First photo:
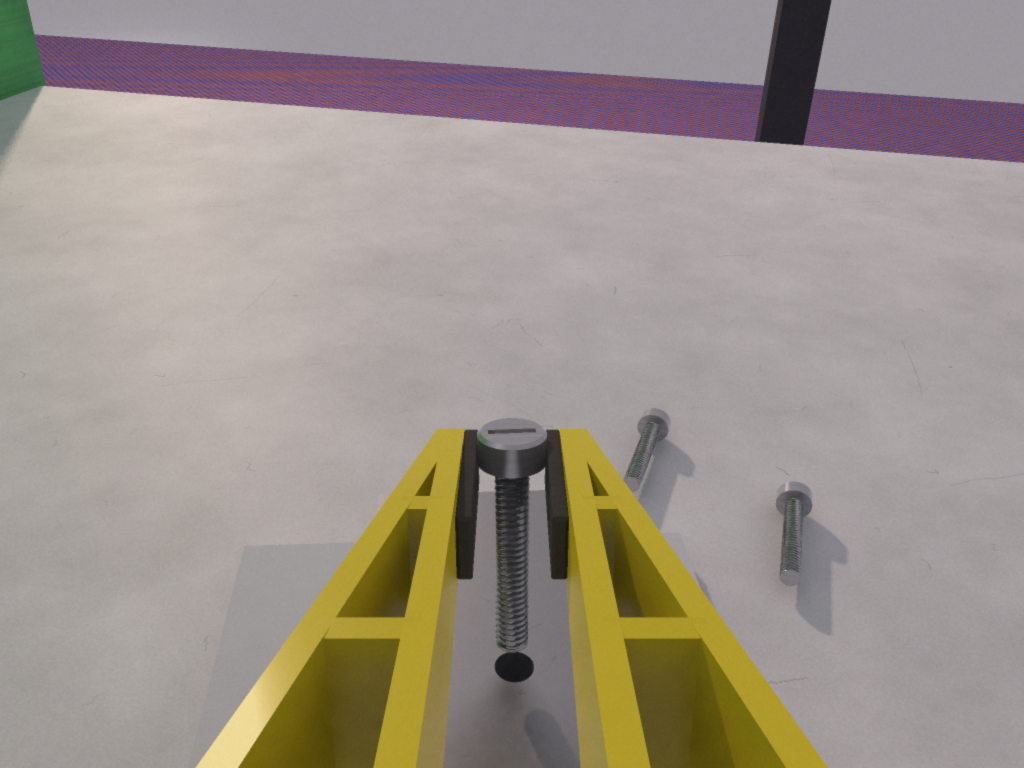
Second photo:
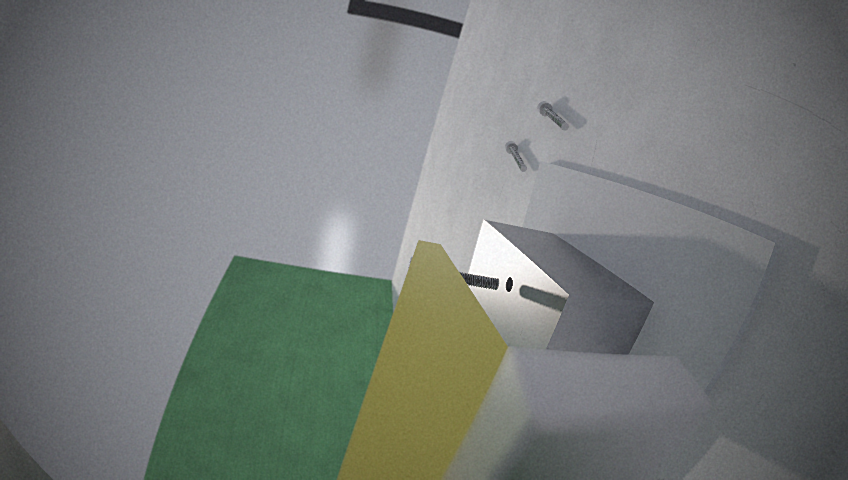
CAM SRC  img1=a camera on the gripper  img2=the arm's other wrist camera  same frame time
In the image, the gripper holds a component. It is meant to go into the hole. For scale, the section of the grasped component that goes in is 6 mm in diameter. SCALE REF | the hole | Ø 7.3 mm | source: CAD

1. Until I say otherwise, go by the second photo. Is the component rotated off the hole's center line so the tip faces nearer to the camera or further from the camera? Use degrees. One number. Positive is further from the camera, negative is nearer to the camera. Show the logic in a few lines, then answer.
Tip at (497,284)
30 mm back along its center line: (434,273)
If it were straight, that would be at (436,276)
The difference has a component of 2.6 px further from the camera
At about 0.6 px/mm, that's 2.6 / 0.6 = 4.3 mm
Its back end leans asin(4.3 / 30) = 8° that way, so its tip points nearer to the camera
Answer: -8

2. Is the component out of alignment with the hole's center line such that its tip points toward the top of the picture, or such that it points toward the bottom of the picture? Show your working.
Tip at (497,284)
30 mm back along its center line: (434,273)
If it were straight, that would be at (436,276)
The difference has a component of 2.9 px toward the top of the picture
At about 2.25 px/mm, that's 2.9 / 2.25 = 1.3 mm
Its back end leans asin(1.3 / 30) = 2° that way, so its tip points toward the bottom of the picture
Answer: Down
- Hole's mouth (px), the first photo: (514,666)
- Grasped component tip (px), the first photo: (511,642)
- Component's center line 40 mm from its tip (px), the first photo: (511,442)
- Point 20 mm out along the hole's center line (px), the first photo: (517,585)
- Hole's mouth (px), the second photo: (509,284)
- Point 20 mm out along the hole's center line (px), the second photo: (470,279)
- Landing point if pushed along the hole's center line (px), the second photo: (508,285)
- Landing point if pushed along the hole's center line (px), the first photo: (511,666)

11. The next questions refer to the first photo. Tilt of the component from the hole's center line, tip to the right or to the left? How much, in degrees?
Right, 2 degrees
